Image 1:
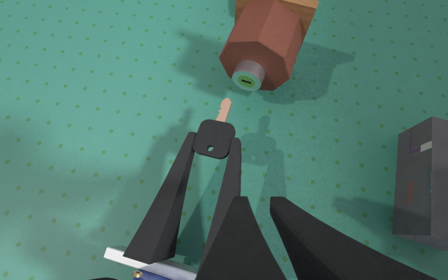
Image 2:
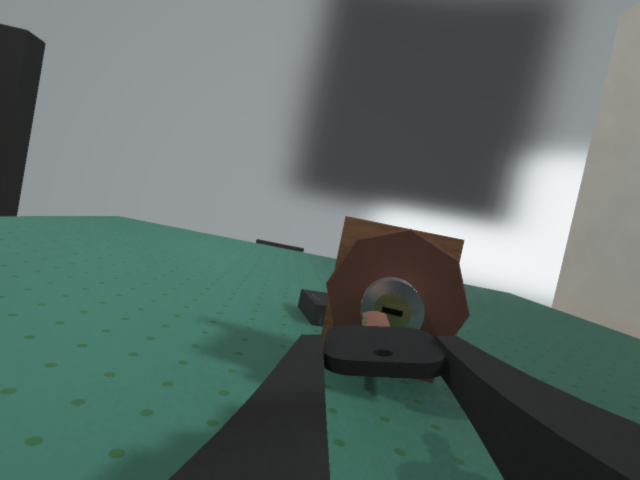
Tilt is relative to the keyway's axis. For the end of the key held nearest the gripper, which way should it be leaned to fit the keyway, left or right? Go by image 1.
left
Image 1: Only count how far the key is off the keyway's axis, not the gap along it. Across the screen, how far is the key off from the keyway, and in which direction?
7.1 mm to the left
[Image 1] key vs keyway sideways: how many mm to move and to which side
7.1 mm, right
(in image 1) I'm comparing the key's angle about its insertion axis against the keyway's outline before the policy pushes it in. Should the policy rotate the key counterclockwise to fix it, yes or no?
No.
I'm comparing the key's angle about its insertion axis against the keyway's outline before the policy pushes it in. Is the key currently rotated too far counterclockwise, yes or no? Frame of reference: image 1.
Yes.
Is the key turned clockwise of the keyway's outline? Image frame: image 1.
No.
